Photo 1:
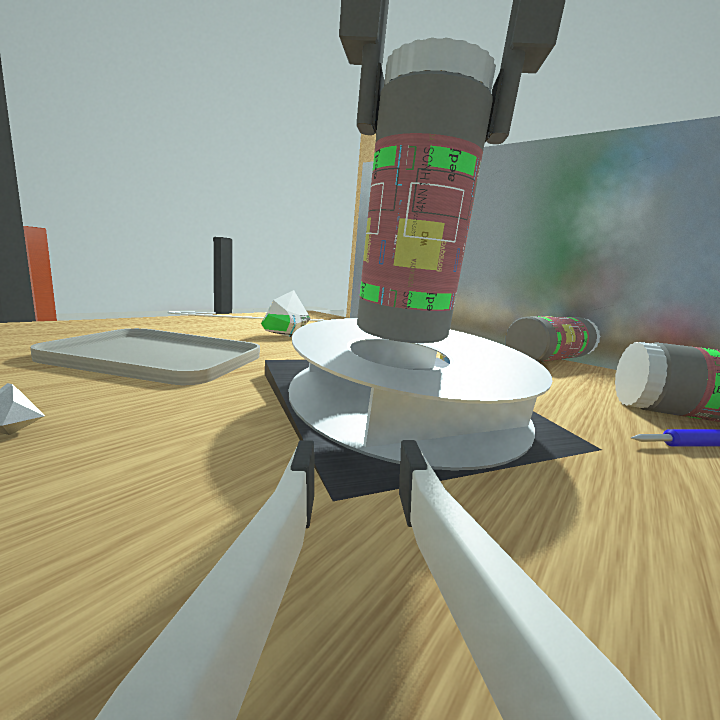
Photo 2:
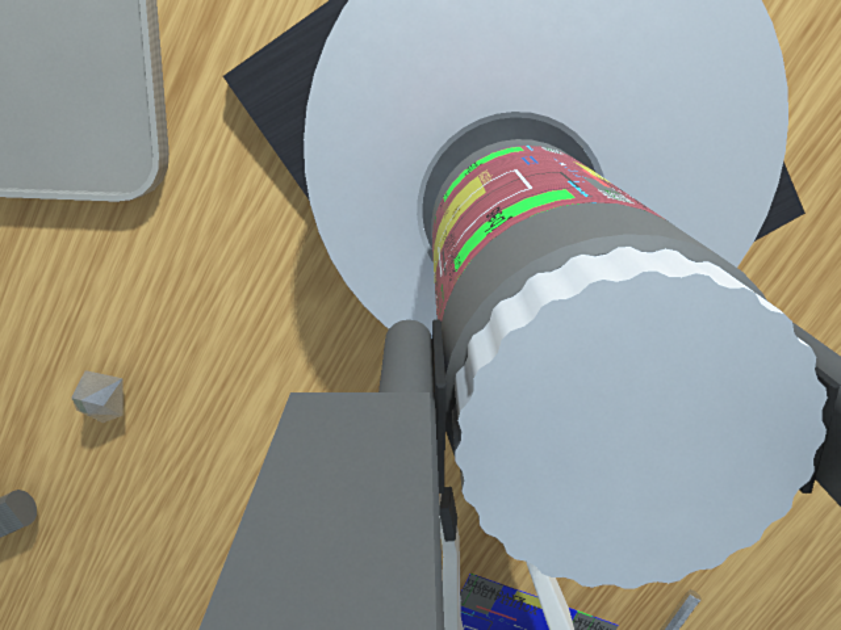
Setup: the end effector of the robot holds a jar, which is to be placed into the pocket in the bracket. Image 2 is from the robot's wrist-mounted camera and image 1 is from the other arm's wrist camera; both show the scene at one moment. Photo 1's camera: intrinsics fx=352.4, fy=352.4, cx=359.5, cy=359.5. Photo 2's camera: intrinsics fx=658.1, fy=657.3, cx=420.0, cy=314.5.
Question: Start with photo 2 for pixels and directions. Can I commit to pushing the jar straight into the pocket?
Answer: Yes. It's lined up and straight, so push it straight in.
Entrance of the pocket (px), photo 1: [399, 351]
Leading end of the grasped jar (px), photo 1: [401, 331]
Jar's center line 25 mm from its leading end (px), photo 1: [407, 292]
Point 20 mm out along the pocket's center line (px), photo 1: [404, 321]
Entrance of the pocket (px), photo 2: [512, 210]
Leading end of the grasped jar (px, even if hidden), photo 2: [514, 224]
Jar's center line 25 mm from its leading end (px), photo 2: [525, 243]
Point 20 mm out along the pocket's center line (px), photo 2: [520, 223]
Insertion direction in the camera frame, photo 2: [-0.02, -0.37, 0.93]
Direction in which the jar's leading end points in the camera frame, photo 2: [0.00, -0.37, 0.93]
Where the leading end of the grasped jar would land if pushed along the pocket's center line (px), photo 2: [509, 215]
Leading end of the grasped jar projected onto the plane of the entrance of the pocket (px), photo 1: [398, 351]
